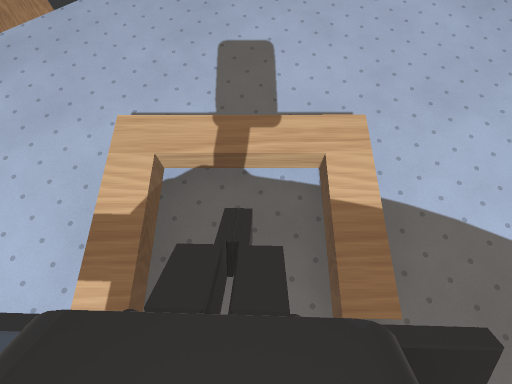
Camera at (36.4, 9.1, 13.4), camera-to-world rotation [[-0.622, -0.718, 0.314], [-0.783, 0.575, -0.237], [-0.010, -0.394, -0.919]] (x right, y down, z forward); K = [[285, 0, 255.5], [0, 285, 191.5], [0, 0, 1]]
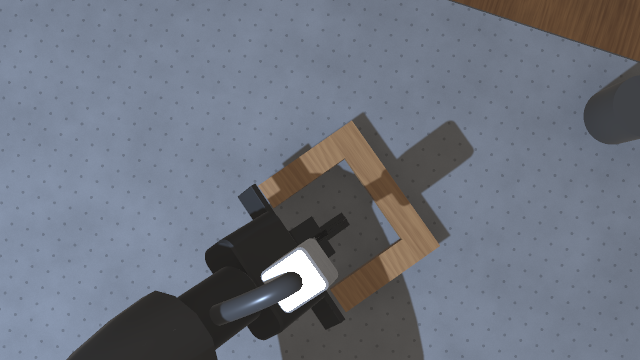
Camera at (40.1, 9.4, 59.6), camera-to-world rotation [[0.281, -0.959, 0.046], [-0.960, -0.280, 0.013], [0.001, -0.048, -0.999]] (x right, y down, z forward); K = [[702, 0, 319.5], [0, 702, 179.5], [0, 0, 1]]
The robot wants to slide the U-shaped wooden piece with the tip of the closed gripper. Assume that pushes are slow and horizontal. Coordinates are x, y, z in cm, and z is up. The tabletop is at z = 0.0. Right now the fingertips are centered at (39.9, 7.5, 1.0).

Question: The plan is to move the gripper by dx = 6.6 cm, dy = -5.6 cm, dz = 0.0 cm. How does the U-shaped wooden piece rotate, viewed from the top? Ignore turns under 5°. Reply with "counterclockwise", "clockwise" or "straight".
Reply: straight

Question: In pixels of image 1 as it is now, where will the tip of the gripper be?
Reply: (247, 77)

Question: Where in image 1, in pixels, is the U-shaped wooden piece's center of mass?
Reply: (239, 186)
